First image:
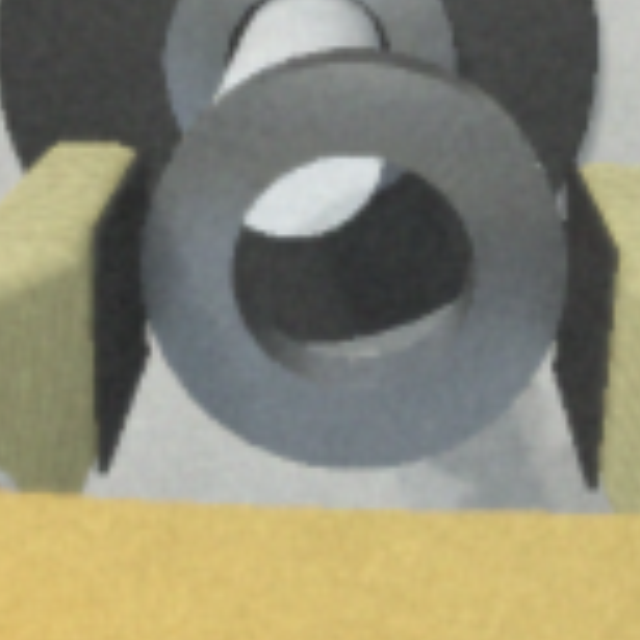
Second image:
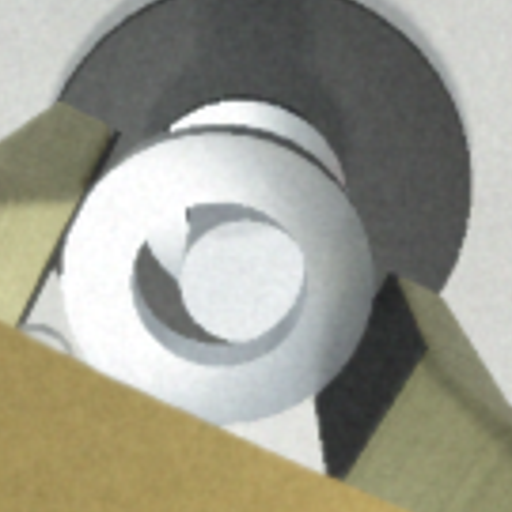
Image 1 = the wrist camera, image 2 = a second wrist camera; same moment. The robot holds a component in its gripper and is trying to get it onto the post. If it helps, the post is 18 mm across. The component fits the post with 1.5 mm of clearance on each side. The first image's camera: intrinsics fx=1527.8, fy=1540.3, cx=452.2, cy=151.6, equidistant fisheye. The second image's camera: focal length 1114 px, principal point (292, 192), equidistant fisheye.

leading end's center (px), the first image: (354, 249)
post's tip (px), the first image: (292, 149)
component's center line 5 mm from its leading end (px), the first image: (354, 267)
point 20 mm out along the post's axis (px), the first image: (280, 207)
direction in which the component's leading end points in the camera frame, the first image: [-0.05, -0.25, 0.97]
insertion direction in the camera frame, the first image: [-0.05, -0.25, 0.97]
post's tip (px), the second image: (245, 282)
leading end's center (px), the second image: (219, 266)
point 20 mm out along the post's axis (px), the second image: (247, 335)
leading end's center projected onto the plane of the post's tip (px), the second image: (220, 231)
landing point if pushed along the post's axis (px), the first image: (356, 200)
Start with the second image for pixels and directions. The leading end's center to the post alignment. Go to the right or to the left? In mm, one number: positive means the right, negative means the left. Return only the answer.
3.4
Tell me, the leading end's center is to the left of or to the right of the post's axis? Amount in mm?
left, 3.4 mm
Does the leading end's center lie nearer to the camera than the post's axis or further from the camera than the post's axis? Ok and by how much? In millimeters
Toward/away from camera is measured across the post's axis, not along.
nearer, 7.5 mm
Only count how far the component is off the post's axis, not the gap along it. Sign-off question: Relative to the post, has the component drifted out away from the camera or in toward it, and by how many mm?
In toward the camera, 7.5 mm
